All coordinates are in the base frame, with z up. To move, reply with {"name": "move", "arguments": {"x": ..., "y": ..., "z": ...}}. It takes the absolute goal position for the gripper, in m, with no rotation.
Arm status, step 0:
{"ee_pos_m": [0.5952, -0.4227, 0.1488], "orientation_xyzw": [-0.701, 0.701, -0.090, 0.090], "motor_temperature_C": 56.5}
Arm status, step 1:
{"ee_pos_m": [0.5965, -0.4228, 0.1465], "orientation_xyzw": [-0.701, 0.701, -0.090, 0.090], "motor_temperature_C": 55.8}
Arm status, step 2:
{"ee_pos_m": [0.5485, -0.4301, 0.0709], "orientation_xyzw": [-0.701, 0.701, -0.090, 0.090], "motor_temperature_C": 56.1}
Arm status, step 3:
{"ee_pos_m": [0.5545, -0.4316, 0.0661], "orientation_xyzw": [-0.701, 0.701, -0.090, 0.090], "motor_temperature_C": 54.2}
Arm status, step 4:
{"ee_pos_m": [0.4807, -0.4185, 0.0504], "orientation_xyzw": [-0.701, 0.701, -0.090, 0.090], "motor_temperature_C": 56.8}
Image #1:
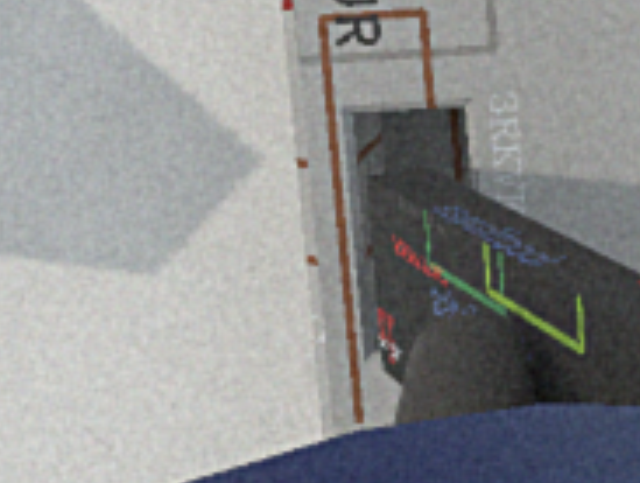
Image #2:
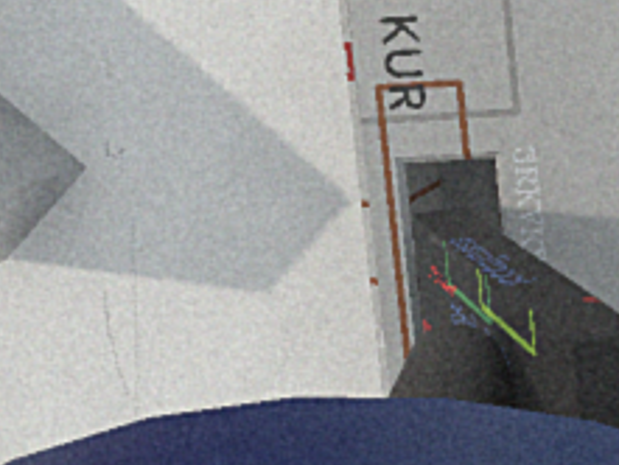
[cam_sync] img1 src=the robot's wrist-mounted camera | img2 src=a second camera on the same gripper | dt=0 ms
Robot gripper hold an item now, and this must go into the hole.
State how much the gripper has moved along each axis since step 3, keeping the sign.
[-0.0738, 0.0131, -0.0157]
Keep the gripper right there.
{"name": "move", "arguments": {"x": 0.4807, "y": -0.4185, "z": 0.0504}}
